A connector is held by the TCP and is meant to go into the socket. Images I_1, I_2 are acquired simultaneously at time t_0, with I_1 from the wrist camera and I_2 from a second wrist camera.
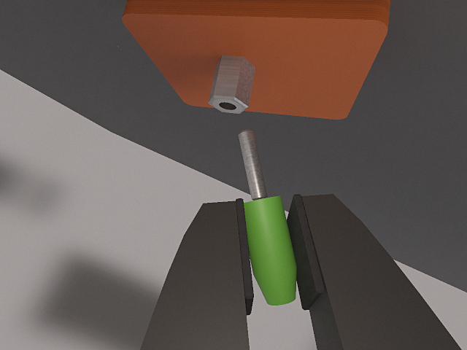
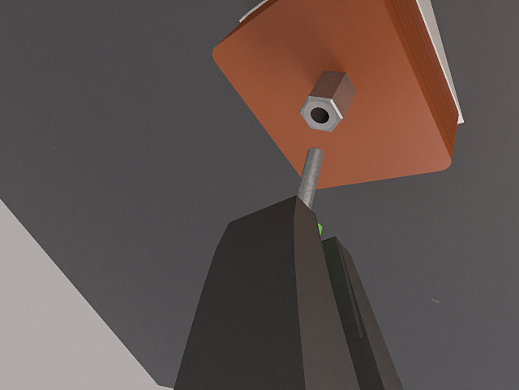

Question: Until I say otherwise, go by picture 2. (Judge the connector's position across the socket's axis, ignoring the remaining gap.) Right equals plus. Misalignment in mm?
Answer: 3 mm

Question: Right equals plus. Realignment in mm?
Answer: -3 mm

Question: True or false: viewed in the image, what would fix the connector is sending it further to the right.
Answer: False

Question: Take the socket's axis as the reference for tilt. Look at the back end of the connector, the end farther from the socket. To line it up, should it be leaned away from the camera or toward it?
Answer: Toward it

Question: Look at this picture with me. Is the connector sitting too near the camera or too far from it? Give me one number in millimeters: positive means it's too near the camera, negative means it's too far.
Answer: -5 mm

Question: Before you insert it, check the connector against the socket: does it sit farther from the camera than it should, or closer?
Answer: Farther

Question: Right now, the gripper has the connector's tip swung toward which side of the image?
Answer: Left
